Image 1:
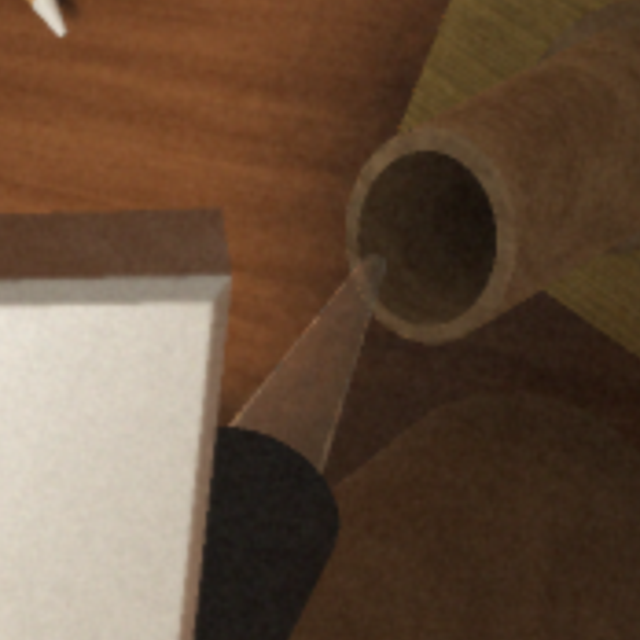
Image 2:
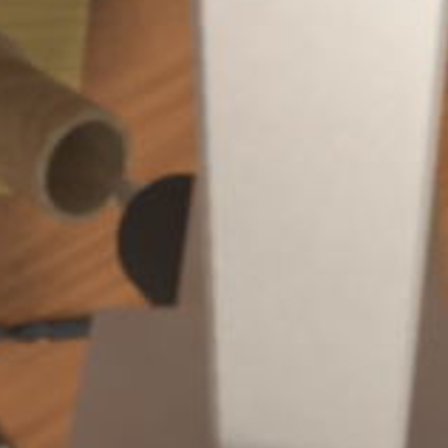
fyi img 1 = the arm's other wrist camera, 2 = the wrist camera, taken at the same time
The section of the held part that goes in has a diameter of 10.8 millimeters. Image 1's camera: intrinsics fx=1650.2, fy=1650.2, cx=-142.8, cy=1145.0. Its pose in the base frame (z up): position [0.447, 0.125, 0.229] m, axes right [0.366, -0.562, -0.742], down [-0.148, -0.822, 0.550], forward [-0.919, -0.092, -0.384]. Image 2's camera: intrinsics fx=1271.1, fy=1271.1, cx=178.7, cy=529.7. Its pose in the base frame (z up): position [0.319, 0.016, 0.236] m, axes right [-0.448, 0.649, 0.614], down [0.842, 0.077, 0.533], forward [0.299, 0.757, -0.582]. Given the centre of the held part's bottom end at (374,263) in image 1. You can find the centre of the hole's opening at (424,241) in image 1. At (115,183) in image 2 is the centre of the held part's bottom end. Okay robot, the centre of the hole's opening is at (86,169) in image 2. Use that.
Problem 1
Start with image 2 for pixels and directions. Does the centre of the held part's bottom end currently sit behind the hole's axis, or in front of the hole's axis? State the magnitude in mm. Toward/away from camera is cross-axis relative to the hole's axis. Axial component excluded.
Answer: 0.5 mm behind

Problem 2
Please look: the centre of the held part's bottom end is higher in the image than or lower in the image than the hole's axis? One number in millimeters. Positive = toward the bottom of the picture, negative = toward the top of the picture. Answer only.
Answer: -0.6

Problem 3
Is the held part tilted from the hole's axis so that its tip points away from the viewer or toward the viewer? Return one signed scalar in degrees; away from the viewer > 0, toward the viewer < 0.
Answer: +24
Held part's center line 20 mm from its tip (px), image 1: (294,414)
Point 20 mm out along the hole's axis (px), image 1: (287,317)
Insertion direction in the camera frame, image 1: [0.74, -0.55, 0.38]
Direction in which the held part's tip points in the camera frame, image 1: [0.45, -0.83, 0.31]
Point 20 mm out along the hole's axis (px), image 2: (165,219)
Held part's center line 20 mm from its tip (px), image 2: (152,216)
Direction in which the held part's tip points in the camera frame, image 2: [-0.30, -0.46, 0.84]
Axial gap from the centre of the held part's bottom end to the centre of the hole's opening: 6.6 mm
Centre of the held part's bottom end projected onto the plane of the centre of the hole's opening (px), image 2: (90,166)
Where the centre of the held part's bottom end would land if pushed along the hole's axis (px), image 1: (418,239)

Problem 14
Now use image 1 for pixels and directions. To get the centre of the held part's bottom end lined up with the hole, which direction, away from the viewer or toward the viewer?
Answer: Toward

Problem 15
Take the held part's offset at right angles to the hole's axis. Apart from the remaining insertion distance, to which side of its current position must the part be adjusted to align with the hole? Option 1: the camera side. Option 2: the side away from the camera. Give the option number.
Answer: 1
